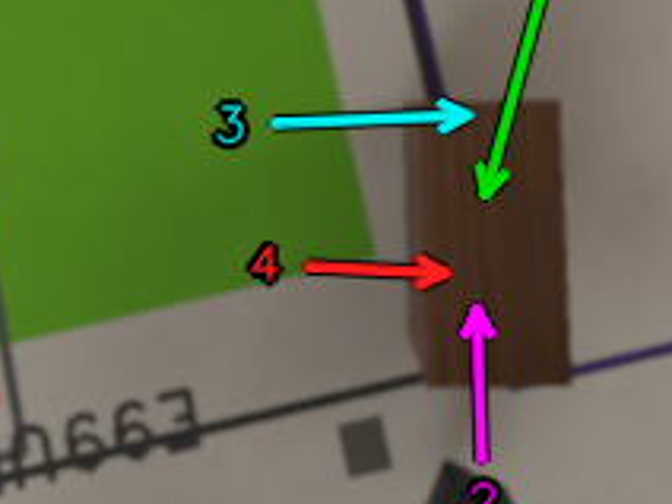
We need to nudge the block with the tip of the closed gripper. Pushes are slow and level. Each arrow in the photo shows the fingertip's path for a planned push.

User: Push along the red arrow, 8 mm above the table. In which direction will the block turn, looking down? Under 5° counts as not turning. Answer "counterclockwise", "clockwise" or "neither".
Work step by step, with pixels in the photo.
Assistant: The push goes from (309, 266) to (445, 273).
In the photo, it goes mostly right.
The center of mass is at (477, 227). Projected to the push's height, it's at (468, 220).
The push's line passes below the center of mass.
Pushing right, below the center of mass, turns it counterclockwise.
Answer: counterclockwise
